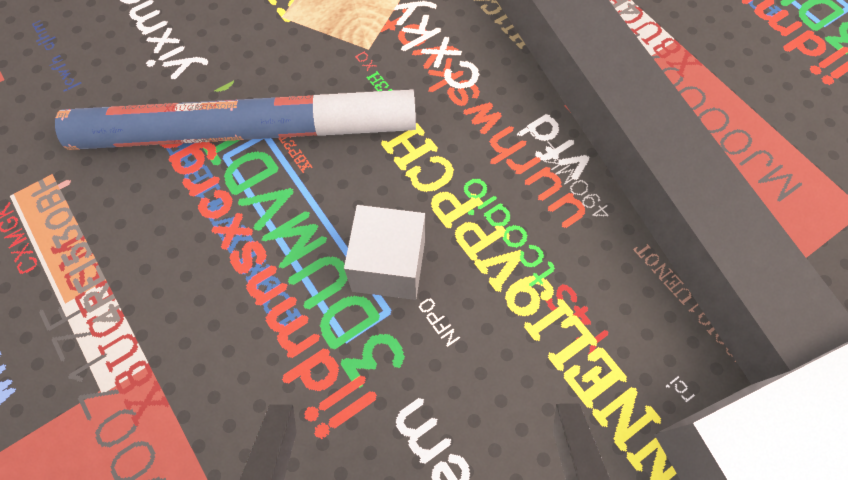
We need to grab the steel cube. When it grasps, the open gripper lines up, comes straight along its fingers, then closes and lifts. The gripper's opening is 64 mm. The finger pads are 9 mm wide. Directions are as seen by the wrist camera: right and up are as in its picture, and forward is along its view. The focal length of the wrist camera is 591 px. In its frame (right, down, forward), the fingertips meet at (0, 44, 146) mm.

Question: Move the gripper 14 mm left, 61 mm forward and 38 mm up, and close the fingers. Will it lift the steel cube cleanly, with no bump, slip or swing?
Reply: Yes.
